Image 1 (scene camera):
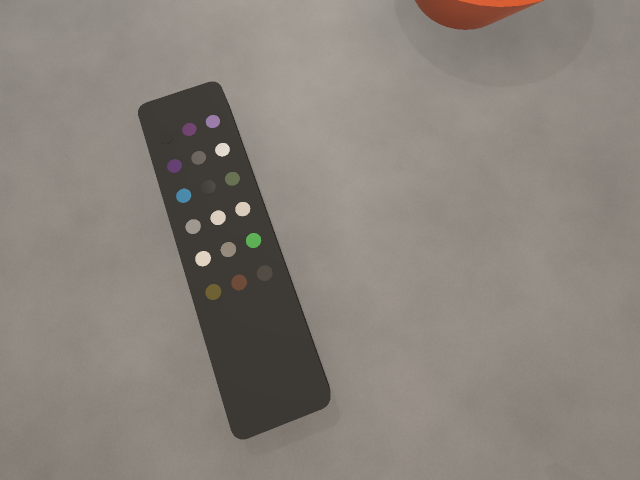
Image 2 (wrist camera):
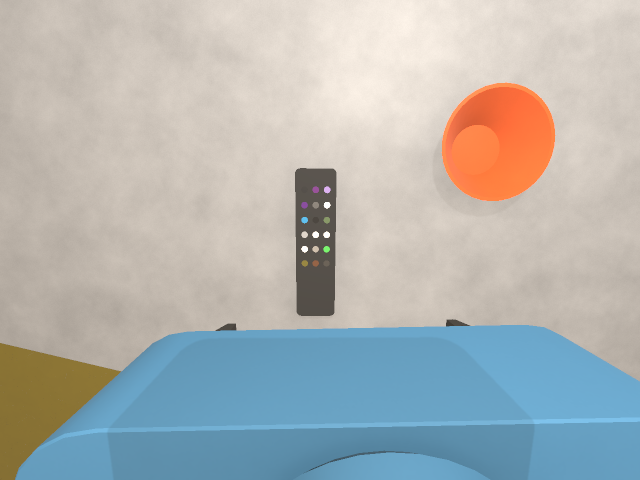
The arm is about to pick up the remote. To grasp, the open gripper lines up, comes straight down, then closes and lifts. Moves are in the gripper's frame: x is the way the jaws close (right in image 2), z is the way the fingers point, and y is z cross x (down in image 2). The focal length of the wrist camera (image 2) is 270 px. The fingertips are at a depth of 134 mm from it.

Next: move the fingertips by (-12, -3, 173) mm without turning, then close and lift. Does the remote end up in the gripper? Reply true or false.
true

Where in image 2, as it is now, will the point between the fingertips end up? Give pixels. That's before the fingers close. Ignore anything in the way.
(317, 249)
